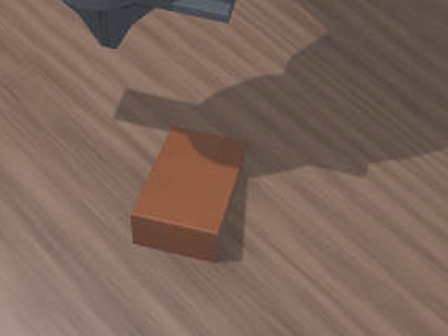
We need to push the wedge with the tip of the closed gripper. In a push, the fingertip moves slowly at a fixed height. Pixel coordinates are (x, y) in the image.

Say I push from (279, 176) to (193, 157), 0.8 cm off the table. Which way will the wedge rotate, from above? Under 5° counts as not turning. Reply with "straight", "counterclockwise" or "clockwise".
counterclockwise
